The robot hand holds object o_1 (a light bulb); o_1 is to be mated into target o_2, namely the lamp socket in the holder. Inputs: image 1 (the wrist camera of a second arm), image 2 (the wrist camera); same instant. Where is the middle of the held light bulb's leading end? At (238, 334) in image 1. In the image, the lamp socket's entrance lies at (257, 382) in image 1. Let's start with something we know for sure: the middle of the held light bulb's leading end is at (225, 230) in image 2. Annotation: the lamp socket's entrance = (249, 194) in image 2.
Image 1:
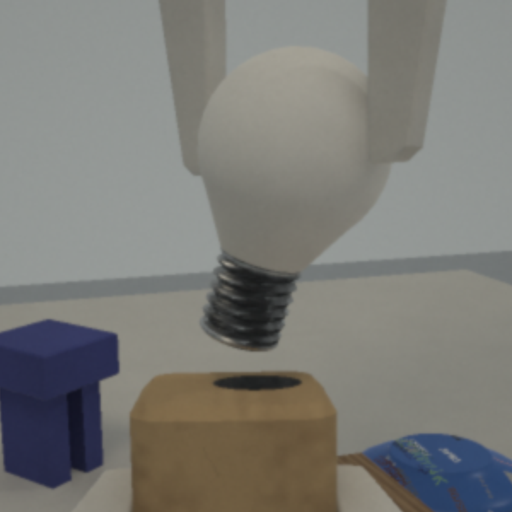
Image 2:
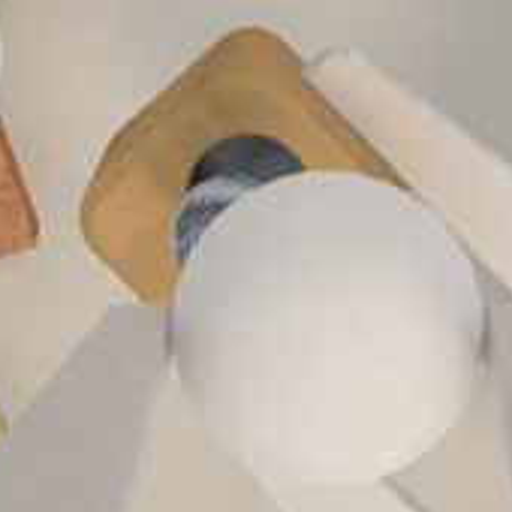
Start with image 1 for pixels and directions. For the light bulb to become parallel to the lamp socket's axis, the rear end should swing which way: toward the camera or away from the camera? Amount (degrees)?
Away, 14°

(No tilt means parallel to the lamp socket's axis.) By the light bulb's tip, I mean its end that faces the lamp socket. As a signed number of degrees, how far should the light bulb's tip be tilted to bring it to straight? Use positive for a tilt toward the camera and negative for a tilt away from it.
+14°

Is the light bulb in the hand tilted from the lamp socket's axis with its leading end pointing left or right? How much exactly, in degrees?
Left, 17°

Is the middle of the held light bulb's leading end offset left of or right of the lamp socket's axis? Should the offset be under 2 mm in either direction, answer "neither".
Left
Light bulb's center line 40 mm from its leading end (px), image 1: (311, 93)
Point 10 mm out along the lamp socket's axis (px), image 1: (256, 322)
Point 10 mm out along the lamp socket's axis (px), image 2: (245, 221)
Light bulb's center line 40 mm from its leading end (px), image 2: (361, 358)
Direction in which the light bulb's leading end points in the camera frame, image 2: [-0.31, -0.22, 0.92]
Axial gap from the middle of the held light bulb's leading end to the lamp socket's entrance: 8.0 mm
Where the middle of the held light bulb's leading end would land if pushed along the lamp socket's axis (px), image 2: (229, 208)
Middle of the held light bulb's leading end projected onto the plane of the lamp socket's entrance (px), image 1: (239, 382)
